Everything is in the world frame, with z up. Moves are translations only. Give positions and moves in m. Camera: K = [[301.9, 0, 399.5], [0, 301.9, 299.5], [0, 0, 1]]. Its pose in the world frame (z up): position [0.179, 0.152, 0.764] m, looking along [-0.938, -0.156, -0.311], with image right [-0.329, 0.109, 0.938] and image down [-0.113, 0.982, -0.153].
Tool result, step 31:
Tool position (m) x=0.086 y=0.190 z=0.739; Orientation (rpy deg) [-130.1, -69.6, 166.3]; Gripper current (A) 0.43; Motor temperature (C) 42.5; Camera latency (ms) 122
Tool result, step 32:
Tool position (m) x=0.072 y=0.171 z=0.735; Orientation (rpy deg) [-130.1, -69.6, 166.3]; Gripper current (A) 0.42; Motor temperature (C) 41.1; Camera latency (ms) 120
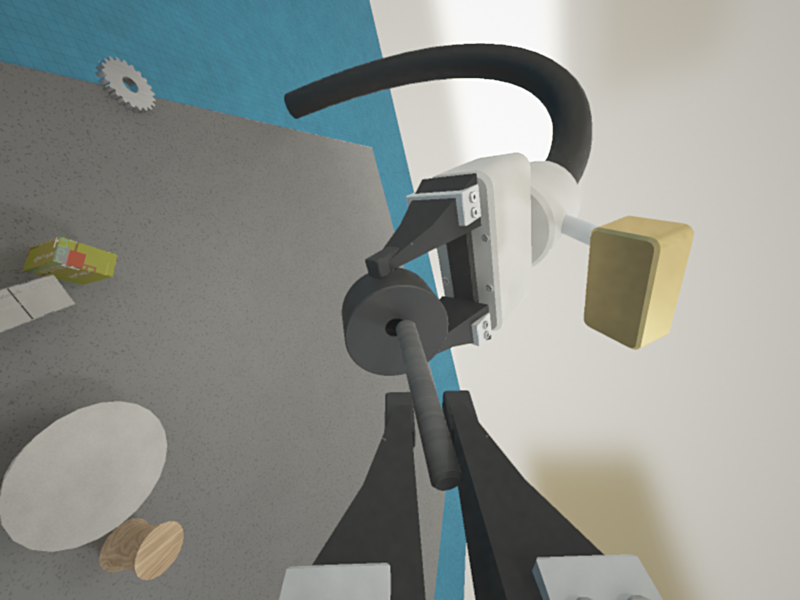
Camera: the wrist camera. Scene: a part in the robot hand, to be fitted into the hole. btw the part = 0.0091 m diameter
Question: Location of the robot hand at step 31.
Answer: x=0.086 y=0.190 z=0.739
